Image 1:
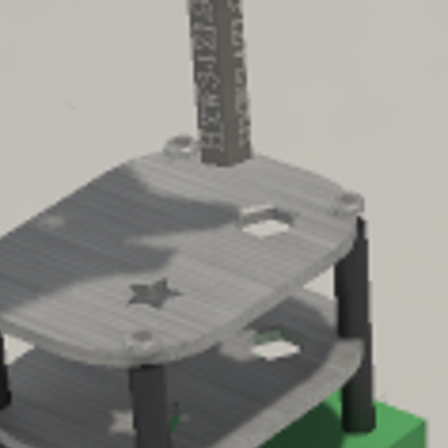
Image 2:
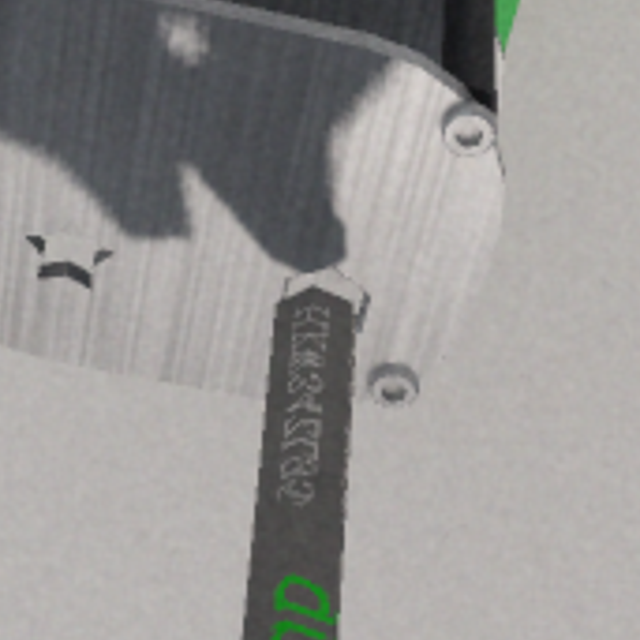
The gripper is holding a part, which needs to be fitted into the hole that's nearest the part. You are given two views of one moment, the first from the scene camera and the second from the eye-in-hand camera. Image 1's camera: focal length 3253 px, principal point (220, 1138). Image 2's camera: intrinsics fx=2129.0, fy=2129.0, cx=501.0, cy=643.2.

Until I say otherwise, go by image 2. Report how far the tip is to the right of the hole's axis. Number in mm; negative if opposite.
-0.6
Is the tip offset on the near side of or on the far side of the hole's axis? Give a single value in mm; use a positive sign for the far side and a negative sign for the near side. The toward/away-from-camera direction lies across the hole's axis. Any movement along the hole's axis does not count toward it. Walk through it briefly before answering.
Image 2: tip at (316, 320), hole at (323, 305)
Image 1: tip at (226, 154), hole at (266, 219)
Let g be the gap along the axis, d the offset away from image 2's camera, and s the offset to the right in image 2
s ≈ -0.6 mm
In image 2 it looks 1.4 mm out along the axis: 0.64 g + 0.77 d = 1.4
In image 1 it looks 9.2 mm out along the axis: 0.88 g - 0.27 d + 0.39 s = 9.2
Solving: g = 9.0 mm, d = -5.7 mm
Final answer: -5.7
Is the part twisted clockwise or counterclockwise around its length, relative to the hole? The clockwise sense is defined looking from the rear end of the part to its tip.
Counterclockwise
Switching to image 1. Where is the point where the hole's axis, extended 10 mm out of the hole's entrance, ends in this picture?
(261, 154)
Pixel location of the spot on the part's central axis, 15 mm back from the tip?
(218, 52)
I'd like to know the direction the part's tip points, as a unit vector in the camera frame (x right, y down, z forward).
[0.07, 0.71, 0.70]
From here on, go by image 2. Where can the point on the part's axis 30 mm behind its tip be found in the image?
(297, 558)
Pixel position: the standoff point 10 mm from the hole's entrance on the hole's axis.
(318, 375)
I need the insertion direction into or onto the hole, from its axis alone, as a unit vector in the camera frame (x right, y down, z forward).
[-0.01, -0.75, 0.67]
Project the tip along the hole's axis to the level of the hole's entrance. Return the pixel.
(321, 258)
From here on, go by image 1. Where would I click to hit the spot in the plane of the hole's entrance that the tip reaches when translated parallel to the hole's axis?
(230, 212)
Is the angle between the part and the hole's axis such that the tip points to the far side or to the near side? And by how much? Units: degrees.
0 degrees
